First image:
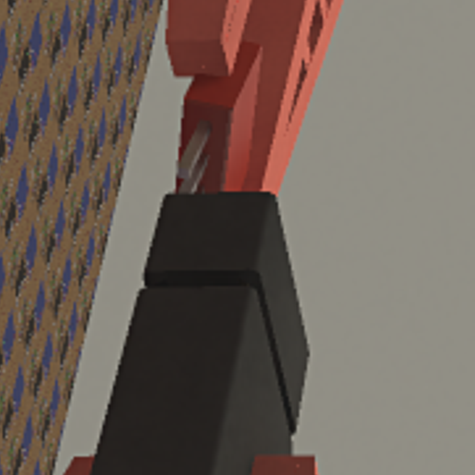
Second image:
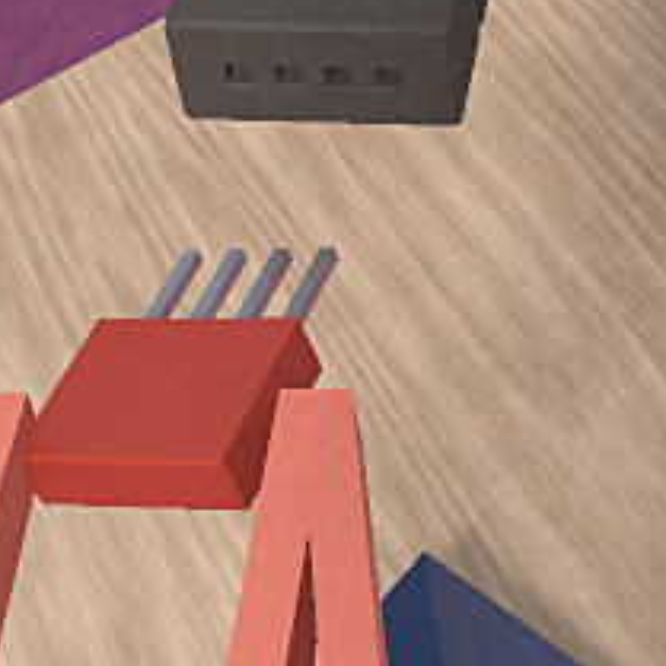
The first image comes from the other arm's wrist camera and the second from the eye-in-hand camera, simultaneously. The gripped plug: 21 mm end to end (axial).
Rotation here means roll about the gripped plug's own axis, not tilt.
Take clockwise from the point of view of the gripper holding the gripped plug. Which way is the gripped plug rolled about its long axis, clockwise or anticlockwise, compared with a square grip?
Anticlockwise

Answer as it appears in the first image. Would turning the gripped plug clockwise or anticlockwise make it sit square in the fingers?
Anticlockwise

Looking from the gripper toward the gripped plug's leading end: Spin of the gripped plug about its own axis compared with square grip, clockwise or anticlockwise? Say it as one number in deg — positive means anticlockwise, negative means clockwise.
+13

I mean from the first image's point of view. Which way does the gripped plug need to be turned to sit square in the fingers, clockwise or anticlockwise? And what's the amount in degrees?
Anticlockwise, 13°
